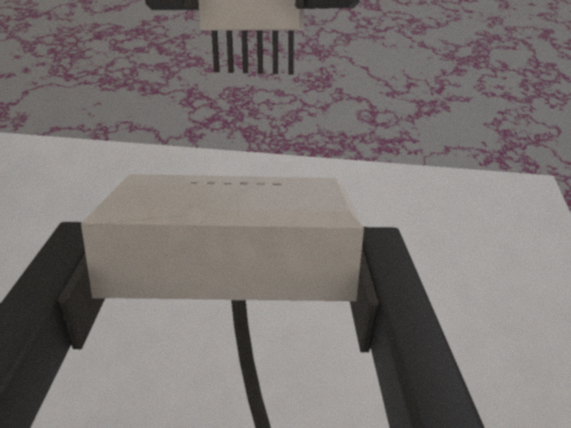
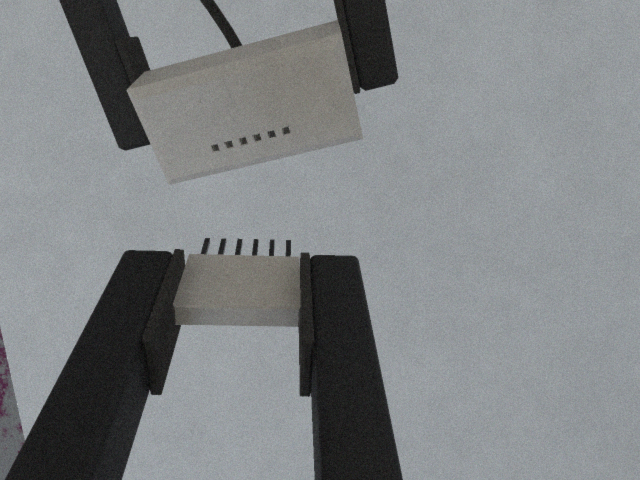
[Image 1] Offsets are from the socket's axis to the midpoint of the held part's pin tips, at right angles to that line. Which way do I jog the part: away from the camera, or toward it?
toward

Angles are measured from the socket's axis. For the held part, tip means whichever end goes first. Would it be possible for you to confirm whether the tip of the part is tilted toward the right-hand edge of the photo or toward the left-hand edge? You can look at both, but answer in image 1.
It is tilted toward the right-hand edge.

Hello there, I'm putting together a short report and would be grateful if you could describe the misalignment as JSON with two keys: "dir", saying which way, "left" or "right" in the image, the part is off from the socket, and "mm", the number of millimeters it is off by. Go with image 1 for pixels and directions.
{"dir": "right", "mm": 4}

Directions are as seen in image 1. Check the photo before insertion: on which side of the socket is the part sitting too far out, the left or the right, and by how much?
The right, 4 mm

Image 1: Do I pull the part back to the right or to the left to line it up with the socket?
left
